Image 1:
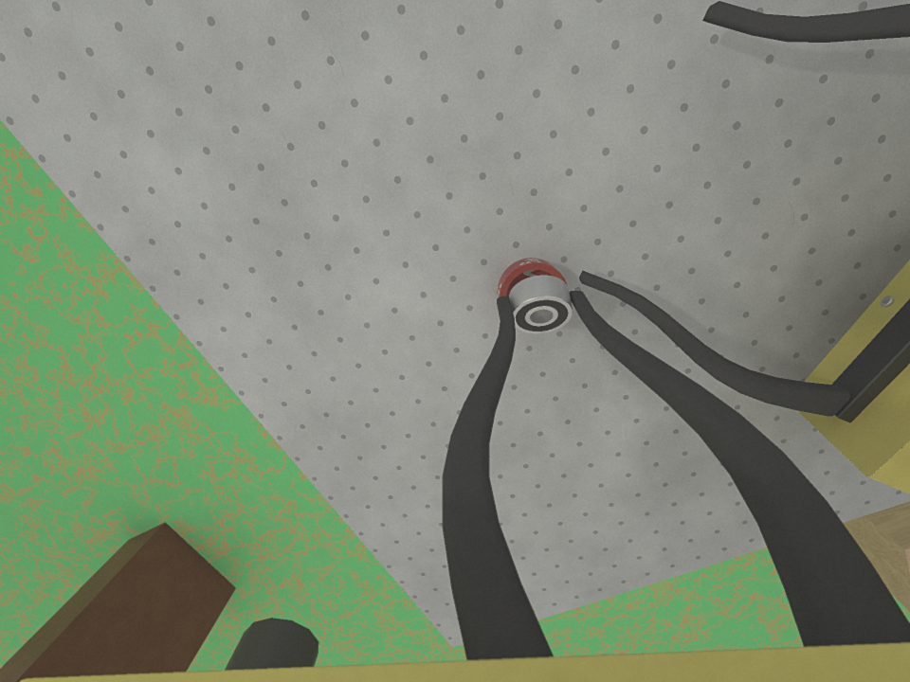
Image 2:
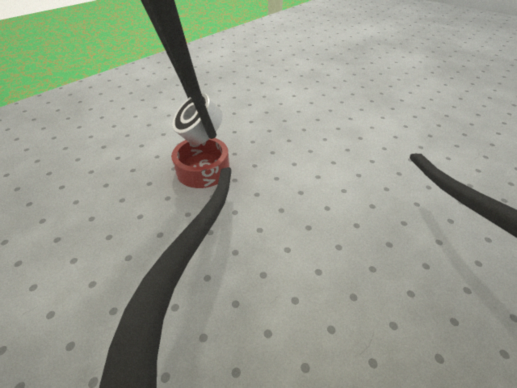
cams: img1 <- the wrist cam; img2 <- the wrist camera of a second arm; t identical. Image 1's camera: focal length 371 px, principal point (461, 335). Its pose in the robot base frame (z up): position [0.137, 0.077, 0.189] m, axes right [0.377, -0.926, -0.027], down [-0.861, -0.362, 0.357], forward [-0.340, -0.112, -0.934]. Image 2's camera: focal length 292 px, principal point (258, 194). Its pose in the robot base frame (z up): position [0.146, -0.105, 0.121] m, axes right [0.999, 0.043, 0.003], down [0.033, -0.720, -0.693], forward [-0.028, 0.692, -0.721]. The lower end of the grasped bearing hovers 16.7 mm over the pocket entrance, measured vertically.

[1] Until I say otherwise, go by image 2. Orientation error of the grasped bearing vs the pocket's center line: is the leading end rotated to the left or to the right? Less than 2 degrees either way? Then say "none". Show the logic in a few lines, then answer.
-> Leading end at (204, 125)
10 mm back along its center line: (191, 114)
If it were straight, that would be at (201, 109)
The difference has a component of 10.7 px to the left
At about 1.91 px/mm, that's 10.7 / 1.91 = 5.6 mm
Its rear end leans asin(5.6 / 10) = 34° that way, so its leading end points to the right
=> Right

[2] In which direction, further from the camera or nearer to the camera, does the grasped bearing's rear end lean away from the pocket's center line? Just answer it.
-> Nearer

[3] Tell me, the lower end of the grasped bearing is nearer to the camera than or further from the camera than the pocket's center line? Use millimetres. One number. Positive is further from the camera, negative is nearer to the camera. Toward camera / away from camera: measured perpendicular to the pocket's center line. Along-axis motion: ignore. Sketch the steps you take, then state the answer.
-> Image 2: leading end at (204, 125), pocket at (199, 152)
Image 1: leading end at (538, 295), pocket at (533, 297)
Let g be the gap along the axis, d the offset away from image 2's camera, and s the offset to the right in image 2
s ≈ 4.9 mm
In image 2 it looks 14.2 mm out along the axis: 0.8 g + 0.6 d - 0.01 s = 14.2
In image 1 it looks 0.5 mm out along the axis: 0.3 g - 0.61 d - 0.73 s = 0.5
Solving: g = 16.7 mm, d = 1.5 mm
=> 1.5
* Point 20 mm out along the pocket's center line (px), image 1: (540, 309)
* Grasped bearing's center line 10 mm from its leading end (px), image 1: (541, 313)
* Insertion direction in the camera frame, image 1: [0.03, -0.36, 0.93]
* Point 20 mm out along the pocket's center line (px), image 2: (194, 122)
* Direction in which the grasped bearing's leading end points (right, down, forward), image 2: [0.52, 0.42, 0.74]
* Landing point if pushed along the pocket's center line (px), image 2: (208, 149)
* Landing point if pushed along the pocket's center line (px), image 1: (532, 286)

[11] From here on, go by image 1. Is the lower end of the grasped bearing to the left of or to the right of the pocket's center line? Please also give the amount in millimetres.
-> Left, 0.9 mm

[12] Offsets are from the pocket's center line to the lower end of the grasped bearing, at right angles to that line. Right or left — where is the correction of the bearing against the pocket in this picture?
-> Right
